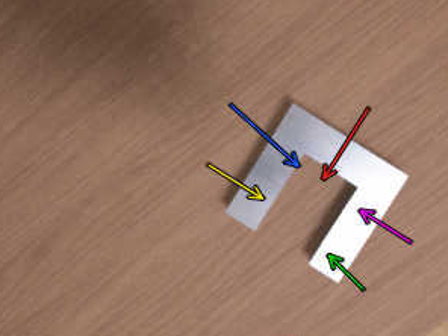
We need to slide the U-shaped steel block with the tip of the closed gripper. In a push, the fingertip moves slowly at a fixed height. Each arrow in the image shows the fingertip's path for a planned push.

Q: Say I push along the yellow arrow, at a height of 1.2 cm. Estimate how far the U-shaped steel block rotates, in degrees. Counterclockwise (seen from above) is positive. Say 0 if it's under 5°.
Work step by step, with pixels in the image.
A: The push goes from (208, 164) to (262, 198).
In the image, it goes mostly right.
The center of mass is at (320, 185).
The push's line passes below the center of mass.
Pushing right, below the center of mass, turns it counterclockwise.
Answer: 12
